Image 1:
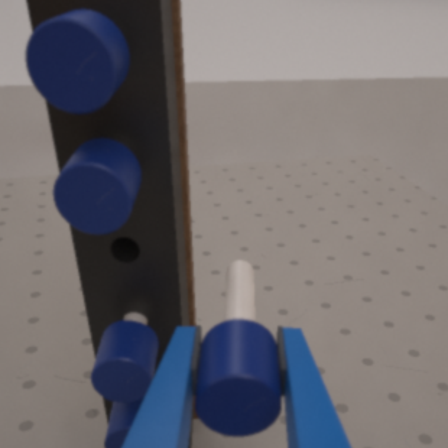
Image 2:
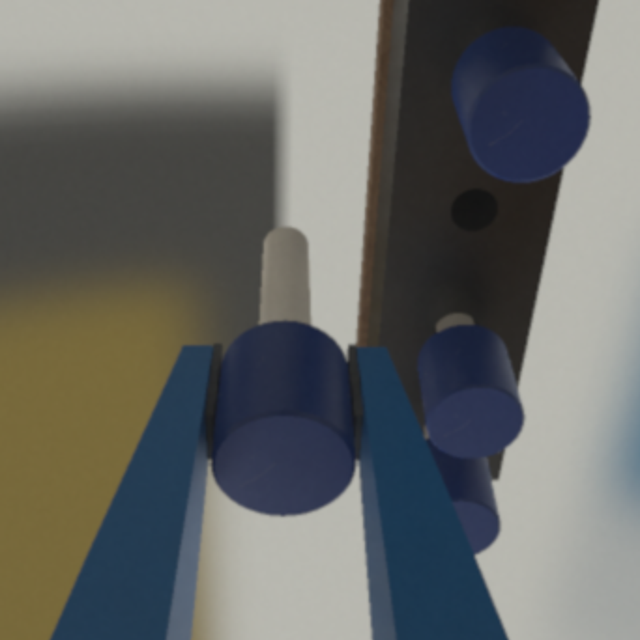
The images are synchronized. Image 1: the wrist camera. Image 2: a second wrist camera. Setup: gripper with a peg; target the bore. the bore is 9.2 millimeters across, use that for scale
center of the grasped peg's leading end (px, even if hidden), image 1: [240, 271]
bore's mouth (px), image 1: [125, 249]
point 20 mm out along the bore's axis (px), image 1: [114, 282]
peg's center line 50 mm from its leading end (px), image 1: [238, 384]
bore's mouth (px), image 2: [474, 210]
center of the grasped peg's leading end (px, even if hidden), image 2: [286, 245]
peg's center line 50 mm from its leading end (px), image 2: [284, 429]
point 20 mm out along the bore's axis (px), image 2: [489, 261]
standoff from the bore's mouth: 15.3 mm
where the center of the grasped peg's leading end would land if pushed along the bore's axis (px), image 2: [289, 207]
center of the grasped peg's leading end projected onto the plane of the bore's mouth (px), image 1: [238, 247]

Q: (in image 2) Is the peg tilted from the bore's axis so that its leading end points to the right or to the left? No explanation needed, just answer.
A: left

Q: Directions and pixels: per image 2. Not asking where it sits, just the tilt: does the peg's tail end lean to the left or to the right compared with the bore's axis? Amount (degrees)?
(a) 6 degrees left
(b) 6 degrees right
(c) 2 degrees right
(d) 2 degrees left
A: c

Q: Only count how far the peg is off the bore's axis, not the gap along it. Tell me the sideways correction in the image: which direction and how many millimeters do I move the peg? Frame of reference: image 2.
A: Right, 35.5 mm

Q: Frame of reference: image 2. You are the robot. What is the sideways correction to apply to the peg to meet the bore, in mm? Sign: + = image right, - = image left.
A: +35.5 mm

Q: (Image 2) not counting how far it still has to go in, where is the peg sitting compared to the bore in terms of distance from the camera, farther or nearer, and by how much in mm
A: nearer, 5.3 mm

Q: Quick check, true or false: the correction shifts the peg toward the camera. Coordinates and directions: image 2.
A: False

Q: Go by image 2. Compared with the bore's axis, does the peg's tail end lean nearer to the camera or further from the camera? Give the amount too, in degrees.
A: 0 degrees

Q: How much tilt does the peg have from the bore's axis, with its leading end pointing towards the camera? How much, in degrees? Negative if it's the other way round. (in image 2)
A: 0

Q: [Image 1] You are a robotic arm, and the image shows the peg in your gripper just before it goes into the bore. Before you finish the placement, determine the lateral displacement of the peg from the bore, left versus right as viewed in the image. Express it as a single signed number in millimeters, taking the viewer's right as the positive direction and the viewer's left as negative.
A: +35.3 mm

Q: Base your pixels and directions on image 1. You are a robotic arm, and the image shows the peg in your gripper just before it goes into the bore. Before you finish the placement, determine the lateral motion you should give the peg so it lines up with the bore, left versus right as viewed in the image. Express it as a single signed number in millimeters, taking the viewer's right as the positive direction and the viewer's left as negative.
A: -35.3 mm
